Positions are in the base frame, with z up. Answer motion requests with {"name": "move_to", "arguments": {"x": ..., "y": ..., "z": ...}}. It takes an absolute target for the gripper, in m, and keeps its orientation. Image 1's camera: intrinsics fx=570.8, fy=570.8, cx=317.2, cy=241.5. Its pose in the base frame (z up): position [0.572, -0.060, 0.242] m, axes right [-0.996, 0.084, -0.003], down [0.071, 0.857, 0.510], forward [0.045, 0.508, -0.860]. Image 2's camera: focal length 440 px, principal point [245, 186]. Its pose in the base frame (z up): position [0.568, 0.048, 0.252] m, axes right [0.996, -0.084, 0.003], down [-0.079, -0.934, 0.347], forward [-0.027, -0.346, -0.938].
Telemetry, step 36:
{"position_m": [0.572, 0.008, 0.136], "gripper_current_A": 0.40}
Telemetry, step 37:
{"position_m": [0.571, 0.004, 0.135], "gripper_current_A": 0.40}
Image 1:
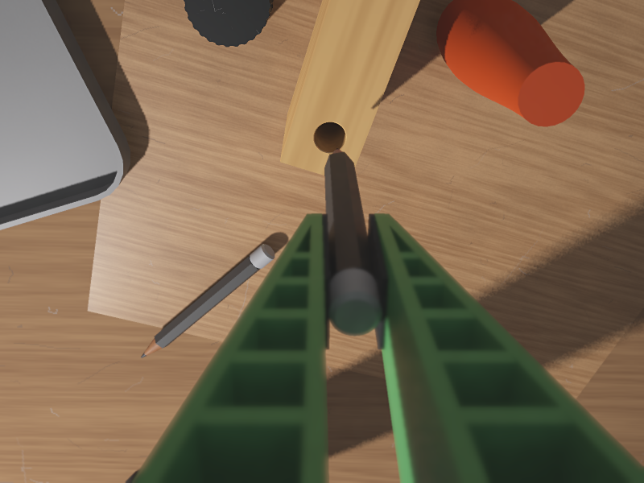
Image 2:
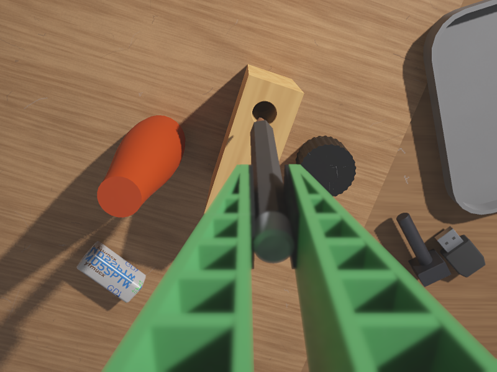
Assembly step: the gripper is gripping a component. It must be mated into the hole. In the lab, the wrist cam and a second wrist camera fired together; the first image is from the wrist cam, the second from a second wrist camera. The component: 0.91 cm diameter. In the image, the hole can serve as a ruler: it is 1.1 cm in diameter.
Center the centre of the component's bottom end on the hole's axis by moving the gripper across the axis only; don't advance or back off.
{"name": "move_to", "arguments": {"x": 0.573, "y": 0.004, "z": 0.135}}
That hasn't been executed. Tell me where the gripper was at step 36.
[0.572, 0.008, 0.136]
